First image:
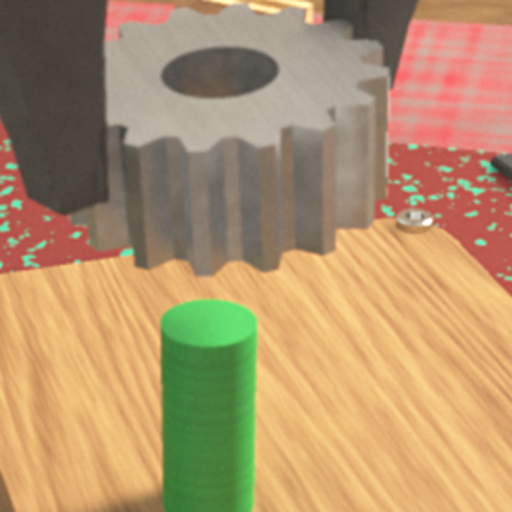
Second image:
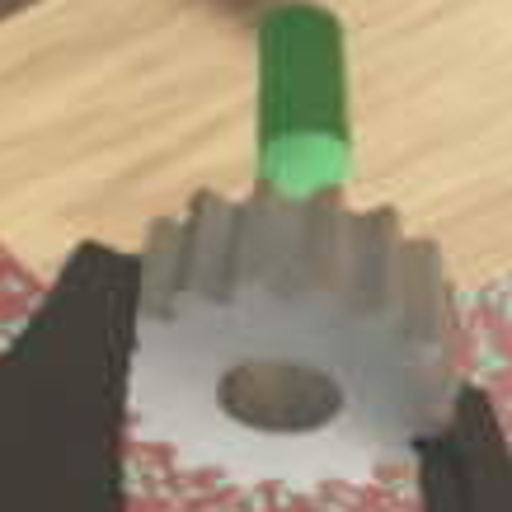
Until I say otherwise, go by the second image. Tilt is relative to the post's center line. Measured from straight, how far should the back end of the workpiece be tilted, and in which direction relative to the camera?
2°, away from the camera
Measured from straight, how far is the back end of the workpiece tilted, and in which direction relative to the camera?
2°, toward the camera
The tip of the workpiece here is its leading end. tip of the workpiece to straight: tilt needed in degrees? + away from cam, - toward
-2°
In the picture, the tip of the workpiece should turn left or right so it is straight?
left
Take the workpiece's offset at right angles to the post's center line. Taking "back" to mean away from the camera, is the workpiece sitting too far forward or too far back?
too far back
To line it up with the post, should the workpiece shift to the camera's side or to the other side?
the camera's side
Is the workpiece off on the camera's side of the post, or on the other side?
the other side
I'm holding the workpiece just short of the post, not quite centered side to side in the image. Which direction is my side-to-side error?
Leftward.
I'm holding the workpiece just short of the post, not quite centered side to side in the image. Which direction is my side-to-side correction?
Rightward.
